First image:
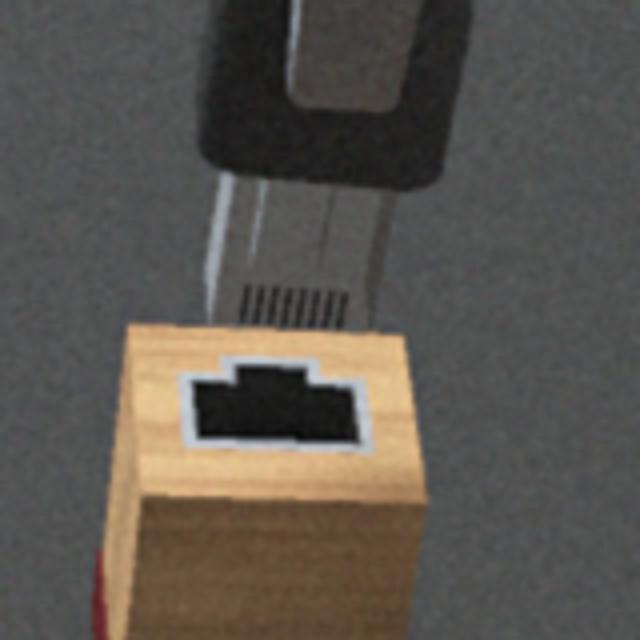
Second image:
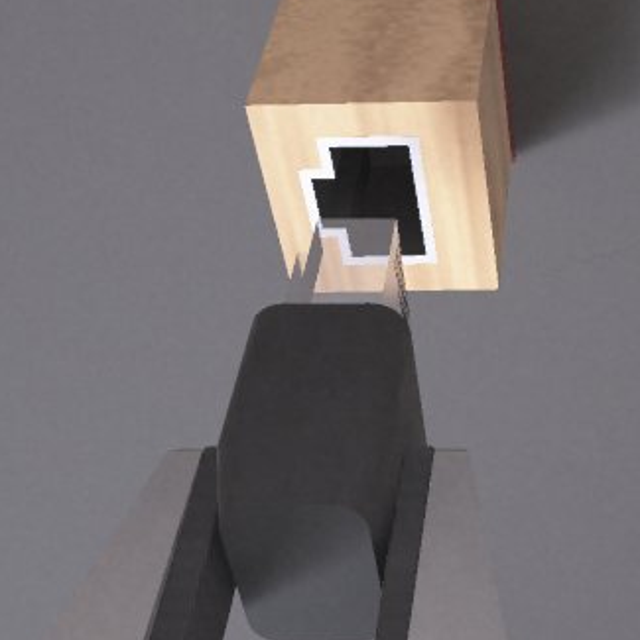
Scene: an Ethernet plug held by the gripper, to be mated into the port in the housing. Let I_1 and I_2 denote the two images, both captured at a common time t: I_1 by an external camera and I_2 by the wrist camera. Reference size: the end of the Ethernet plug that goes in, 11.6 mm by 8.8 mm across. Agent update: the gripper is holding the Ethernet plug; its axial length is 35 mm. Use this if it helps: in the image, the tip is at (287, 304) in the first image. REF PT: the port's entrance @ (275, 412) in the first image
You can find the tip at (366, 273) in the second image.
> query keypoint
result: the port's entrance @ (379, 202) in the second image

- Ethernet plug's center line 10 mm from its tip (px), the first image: (307, 194)
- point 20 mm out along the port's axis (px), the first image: (304, 192)
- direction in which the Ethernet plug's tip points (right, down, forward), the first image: [-0.22, 0.79, 0.58]
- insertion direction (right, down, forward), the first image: [-0.18, 0.80, 0.57]
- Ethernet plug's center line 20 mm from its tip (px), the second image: (335, 429)
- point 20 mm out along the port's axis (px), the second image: (349, 347)
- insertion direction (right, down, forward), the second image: [0.00, -0.74, 0.67]
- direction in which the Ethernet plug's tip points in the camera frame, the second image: [-0.02, -0.71, 0.70]
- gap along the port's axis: 10.1 mm
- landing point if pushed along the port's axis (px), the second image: (380, 204)
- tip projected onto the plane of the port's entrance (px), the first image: (272, 413)
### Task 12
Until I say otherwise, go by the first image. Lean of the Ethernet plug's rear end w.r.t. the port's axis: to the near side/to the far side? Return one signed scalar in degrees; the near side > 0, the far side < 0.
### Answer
+1
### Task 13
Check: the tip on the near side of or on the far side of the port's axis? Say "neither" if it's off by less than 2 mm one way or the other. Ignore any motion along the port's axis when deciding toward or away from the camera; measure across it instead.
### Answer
neither
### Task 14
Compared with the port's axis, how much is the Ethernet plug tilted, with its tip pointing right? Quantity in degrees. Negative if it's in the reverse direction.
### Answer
-2
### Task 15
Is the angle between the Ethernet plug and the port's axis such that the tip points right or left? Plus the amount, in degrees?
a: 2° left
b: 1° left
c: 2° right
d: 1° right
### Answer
a
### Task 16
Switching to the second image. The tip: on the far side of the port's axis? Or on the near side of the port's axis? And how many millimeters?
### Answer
0.2 mm to the far side
